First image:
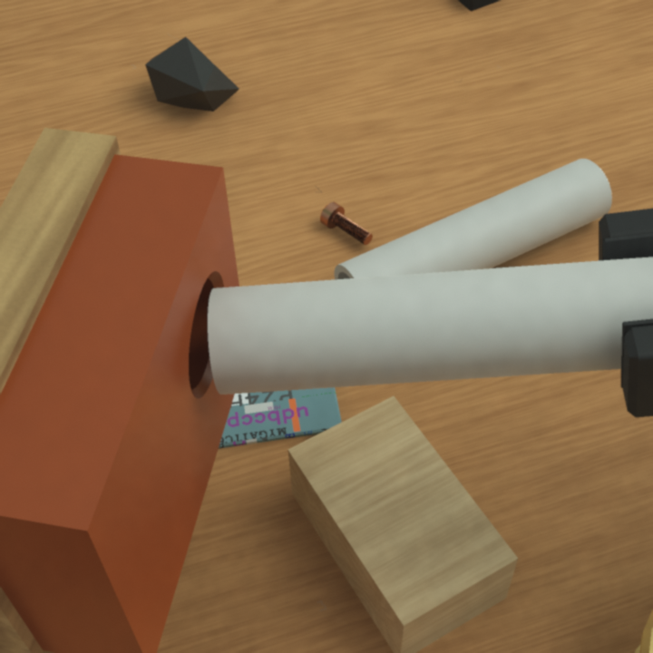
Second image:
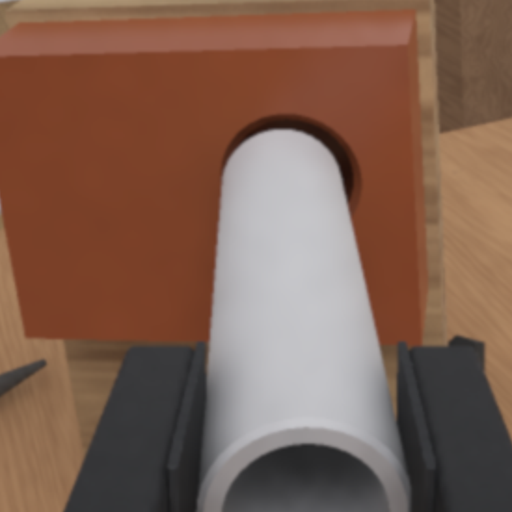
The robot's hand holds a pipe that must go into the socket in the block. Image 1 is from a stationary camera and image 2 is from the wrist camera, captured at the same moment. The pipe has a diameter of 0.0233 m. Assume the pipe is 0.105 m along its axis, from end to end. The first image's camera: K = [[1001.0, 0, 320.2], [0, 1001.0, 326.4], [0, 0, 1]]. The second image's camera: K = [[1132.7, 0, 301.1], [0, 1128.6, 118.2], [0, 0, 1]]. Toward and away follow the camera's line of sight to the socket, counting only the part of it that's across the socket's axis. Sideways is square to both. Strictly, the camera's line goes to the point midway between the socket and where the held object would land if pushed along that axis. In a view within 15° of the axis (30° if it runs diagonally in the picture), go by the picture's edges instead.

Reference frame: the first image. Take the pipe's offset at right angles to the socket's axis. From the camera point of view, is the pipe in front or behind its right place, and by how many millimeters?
In front, 0.7 mm
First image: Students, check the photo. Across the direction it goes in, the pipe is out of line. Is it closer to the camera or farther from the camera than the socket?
Closer
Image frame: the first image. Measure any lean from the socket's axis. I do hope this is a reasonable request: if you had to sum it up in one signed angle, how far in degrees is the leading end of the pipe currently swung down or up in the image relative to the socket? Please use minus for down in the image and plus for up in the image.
-12°
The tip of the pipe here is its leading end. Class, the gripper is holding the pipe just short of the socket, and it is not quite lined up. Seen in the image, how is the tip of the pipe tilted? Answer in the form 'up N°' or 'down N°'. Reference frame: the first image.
down 12°
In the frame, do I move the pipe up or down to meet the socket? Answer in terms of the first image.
up
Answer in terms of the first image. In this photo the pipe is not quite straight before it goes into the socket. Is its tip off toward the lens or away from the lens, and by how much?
Toward the lens, 4°
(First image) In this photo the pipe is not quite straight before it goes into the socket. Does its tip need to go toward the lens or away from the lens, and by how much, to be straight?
Away from the lens, 4°
